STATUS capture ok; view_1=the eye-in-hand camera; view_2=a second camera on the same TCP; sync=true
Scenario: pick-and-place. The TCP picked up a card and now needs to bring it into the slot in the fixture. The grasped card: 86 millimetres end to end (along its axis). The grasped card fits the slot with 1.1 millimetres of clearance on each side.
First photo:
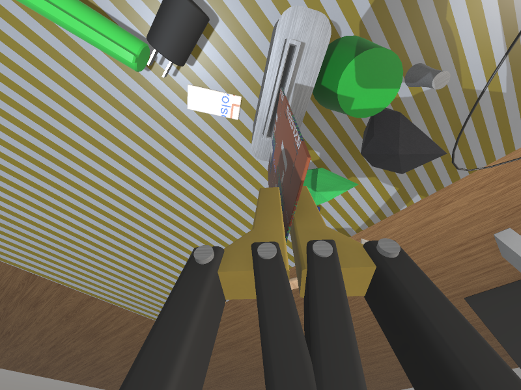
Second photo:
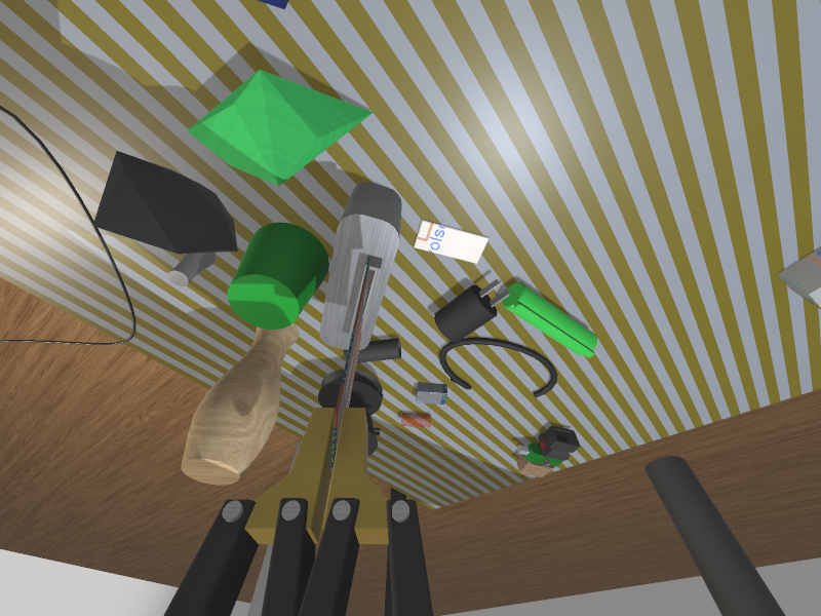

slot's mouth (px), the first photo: (279, 96)
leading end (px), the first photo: (274, 133)
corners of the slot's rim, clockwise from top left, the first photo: (290, 44), (295, 46), (271, 137), (266, 136)
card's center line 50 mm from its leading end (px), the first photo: (279, 174)
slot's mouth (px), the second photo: (362, 310)
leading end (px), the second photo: (364, 303)
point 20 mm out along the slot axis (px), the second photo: (357, 333)
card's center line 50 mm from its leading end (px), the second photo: (349, 377)
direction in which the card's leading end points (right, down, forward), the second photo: [0.00, -0.60, 0.80]
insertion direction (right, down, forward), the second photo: [0.01, -0.62, 0.78]
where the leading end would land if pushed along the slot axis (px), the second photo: (367, 284)
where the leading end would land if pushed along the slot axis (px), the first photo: (272, 125)
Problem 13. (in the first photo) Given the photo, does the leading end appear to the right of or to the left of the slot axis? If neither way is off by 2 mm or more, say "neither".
left
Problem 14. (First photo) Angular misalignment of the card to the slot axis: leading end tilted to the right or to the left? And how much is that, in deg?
0 deg
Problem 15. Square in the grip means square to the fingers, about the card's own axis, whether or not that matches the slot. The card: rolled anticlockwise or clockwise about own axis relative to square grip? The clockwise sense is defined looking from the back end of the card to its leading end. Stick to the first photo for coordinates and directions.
clockwise
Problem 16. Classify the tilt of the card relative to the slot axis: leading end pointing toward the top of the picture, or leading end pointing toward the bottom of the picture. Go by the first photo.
up
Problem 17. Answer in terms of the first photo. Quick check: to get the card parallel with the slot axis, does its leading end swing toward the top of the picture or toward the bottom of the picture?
down
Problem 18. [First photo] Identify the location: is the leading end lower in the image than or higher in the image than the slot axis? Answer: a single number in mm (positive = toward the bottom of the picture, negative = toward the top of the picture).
18.6
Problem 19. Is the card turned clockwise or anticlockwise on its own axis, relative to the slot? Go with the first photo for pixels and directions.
anticlockwise
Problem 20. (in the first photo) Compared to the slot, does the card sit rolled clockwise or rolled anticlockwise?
anticlockwise
